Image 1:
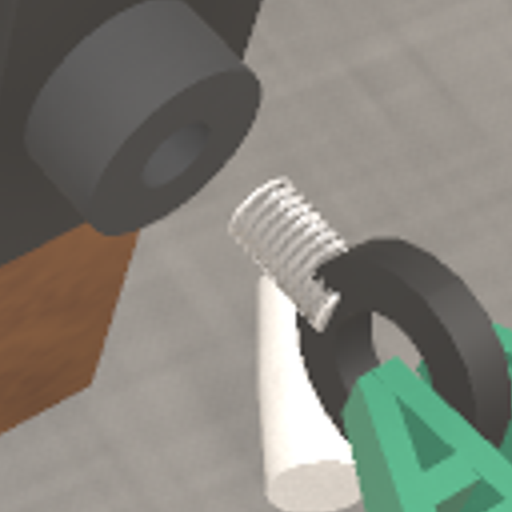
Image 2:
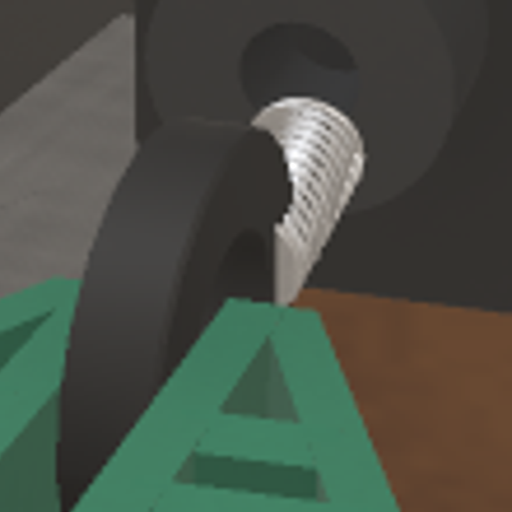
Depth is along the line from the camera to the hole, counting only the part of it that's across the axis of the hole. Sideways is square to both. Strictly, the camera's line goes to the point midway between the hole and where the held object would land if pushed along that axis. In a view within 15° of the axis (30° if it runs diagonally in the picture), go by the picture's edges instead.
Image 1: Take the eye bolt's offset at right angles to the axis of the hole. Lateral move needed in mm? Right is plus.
-3 mm
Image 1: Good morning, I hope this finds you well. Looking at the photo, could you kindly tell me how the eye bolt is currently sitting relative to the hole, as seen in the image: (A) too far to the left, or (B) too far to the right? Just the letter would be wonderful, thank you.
B
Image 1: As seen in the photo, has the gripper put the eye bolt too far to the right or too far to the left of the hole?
It has put it too far to the right.
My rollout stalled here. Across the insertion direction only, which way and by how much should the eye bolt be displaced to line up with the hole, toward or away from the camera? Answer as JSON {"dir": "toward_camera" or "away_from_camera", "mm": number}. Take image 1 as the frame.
{"dir": "toward_camera", "mm": 2}
